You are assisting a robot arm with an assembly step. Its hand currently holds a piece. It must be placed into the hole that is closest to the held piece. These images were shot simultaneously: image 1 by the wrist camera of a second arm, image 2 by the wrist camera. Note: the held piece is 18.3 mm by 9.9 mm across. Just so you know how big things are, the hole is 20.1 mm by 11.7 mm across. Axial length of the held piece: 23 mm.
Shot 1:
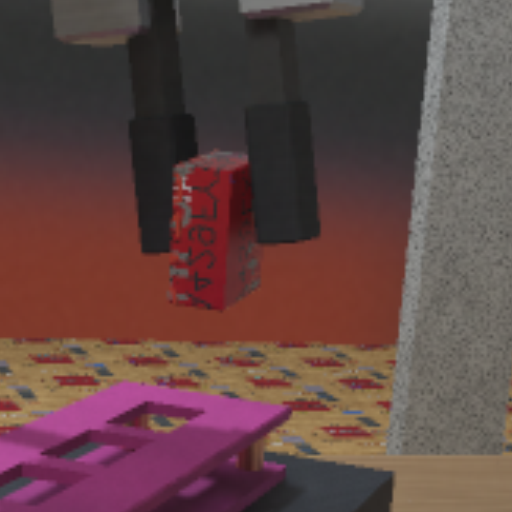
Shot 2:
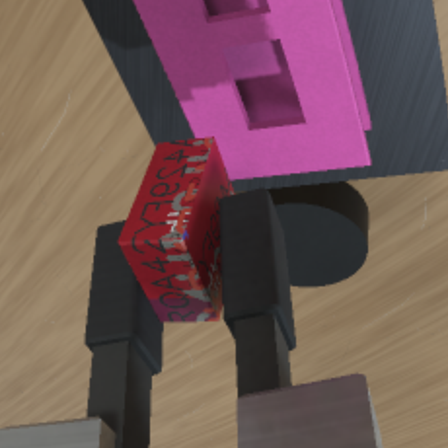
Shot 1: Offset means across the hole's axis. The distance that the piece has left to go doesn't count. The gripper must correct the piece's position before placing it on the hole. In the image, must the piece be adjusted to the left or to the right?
To the left

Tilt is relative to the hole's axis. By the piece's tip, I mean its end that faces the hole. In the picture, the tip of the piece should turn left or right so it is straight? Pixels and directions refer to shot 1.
left

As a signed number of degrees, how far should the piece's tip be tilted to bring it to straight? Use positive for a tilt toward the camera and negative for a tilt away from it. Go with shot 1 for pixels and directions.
+5°

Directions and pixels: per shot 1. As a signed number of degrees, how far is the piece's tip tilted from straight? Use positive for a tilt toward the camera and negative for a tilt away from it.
-5°

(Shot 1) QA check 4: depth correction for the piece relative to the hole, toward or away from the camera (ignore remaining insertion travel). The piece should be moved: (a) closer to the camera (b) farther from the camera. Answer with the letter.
b

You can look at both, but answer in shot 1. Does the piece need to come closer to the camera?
No.
